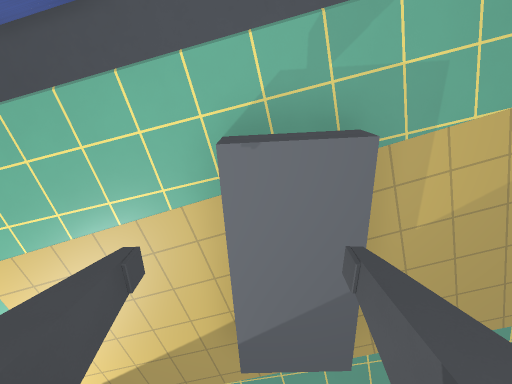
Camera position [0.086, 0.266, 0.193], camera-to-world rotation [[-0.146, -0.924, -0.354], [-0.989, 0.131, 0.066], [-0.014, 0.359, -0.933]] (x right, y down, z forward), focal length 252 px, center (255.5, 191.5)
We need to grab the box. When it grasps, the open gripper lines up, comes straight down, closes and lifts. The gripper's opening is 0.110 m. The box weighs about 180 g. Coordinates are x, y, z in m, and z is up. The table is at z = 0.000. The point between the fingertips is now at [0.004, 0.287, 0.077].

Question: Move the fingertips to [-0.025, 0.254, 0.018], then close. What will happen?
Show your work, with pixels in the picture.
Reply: Open fingertips: [224, 239] and [362, 239]
Their height above the table: 0.018 m
Way in: clear.
The fingers overlap it by 0.015 m from their tips.
Width at the pads: 0.103 m
Once gripped, the pads press on it head-on.
Weight: about 180 g
Center of mass: [293, 265], 0.027 m horizontally from the middle of where it's gripped
The pads can hold that.
Answer: It's held firmly, and lifts cleanly.
